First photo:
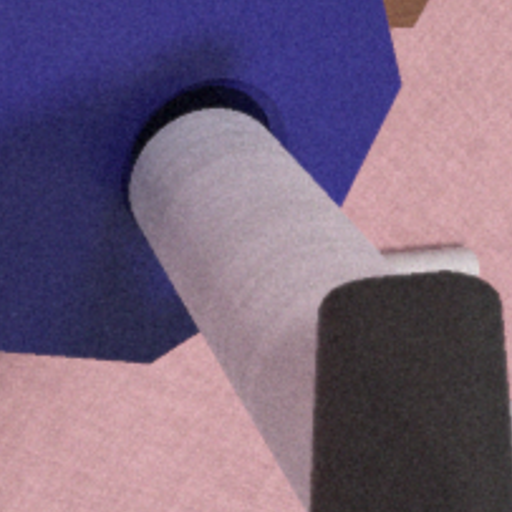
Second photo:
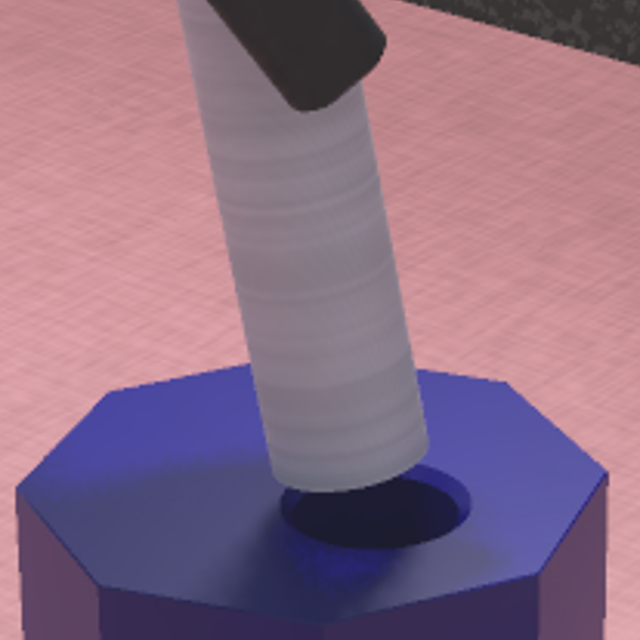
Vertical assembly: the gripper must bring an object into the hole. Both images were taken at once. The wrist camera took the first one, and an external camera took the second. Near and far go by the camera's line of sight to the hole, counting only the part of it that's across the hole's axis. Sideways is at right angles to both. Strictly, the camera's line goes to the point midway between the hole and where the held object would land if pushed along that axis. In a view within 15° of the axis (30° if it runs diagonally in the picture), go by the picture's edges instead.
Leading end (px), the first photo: [206, 182]
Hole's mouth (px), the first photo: [206, 164]
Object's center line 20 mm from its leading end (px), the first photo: [246, 236]
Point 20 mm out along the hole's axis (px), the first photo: [263, 216]
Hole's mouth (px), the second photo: [375, 503]
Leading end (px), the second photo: [350, 455]
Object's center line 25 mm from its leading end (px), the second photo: [322, 314]
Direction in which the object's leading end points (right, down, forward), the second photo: [0.15, 0.90, 0.40]
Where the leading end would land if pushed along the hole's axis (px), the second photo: [350, 500]
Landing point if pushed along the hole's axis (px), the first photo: [185, 162]

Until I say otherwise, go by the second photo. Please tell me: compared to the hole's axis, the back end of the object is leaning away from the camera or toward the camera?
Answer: Away

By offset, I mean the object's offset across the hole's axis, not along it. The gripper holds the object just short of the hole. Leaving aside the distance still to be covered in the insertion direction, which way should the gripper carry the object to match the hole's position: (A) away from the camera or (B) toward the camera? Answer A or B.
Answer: B

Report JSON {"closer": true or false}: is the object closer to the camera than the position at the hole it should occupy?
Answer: {"closer": false}

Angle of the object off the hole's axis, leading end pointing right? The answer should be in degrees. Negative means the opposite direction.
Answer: +9

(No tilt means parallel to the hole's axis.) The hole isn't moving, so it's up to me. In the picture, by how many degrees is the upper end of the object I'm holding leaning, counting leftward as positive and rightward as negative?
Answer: 9°

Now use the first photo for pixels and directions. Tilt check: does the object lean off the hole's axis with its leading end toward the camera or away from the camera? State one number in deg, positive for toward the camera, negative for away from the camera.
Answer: -8

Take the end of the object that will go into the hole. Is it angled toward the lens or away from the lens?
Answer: Away from the lens
